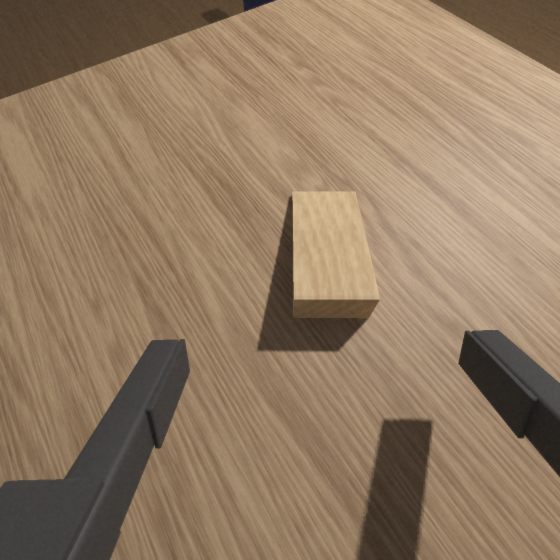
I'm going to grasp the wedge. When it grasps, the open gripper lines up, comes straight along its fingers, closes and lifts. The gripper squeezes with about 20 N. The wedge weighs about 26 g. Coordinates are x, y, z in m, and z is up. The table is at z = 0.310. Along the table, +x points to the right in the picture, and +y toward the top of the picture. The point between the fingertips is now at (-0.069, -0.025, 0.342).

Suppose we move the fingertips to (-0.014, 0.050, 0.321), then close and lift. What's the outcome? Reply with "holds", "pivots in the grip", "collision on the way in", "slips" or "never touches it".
collision on the way in
